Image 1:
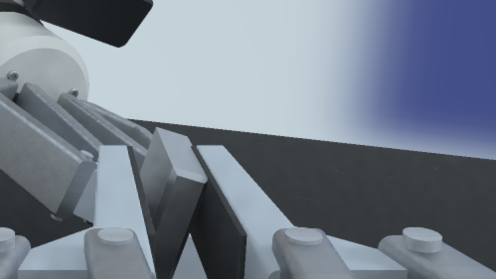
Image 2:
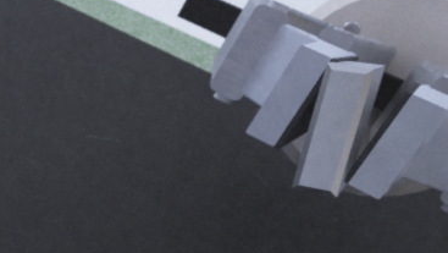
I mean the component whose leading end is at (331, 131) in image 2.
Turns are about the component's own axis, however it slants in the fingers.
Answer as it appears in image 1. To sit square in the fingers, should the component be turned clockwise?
no
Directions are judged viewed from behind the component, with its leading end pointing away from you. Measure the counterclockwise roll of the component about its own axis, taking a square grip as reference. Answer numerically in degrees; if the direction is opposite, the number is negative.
-17.5
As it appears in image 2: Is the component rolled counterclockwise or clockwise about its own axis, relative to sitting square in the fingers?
counterclockwise
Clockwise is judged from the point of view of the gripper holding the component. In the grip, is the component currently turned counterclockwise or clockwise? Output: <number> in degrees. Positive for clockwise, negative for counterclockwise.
17.5
